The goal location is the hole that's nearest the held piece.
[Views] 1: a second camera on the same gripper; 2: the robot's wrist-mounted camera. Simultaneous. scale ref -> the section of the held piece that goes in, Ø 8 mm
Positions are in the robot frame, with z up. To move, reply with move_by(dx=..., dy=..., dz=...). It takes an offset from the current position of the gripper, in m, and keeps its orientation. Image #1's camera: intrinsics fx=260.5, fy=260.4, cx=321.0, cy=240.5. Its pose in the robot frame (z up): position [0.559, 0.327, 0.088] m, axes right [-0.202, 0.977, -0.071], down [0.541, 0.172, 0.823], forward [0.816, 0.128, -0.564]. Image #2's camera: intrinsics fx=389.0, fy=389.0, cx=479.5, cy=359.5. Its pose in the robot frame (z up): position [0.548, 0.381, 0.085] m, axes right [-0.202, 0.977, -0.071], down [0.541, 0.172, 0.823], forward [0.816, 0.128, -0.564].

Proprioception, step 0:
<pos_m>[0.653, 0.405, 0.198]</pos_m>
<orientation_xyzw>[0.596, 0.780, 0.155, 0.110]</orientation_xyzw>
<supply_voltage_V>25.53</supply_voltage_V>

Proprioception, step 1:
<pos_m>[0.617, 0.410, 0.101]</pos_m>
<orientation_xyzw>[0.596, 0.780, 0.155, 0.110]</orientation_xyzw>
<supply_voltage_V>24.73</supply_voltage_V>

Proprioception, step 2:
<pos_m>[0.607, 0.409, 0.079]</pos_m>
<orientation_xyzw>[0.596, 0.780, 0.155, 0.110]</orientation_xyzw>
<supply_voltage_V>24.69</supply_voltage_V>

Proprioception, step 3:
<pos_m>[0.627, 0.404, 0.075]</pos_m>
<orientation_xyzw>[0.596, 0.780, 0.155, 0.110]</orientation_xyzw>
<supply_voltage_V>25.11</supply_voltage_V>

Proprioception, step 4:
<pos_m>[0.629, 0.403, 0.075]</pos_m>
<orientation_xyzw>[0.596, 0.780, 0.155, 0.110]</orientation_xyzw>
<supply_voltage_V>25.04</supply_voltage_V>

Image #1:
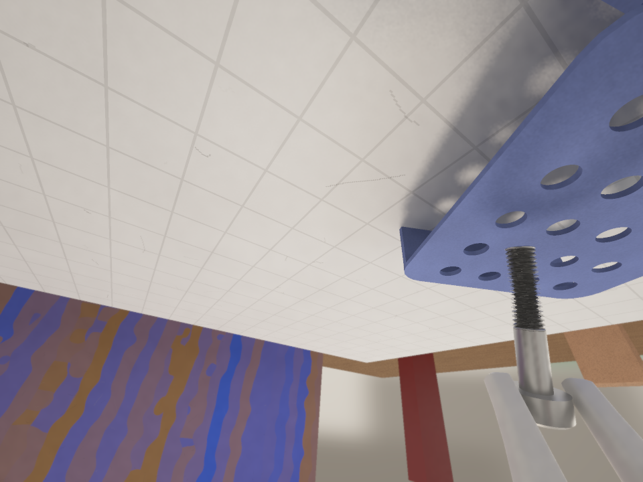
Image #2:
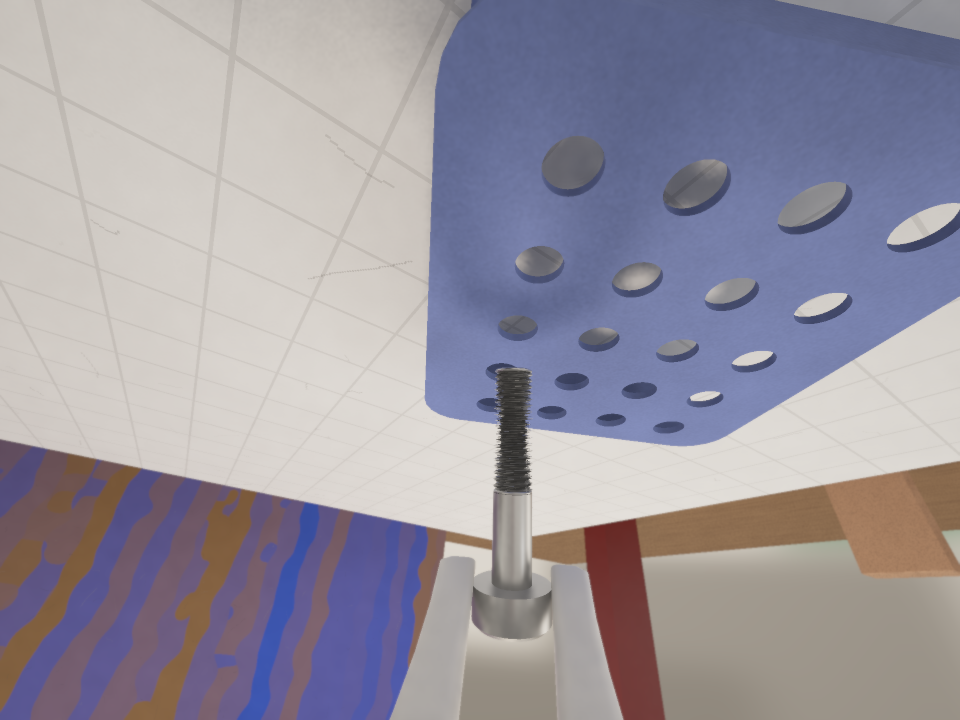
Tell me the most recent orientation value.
[0.596, 0.780, 0.155, 0.110]

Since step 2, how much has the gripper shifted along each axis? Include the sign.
[0.022, -0.006, -0.004]
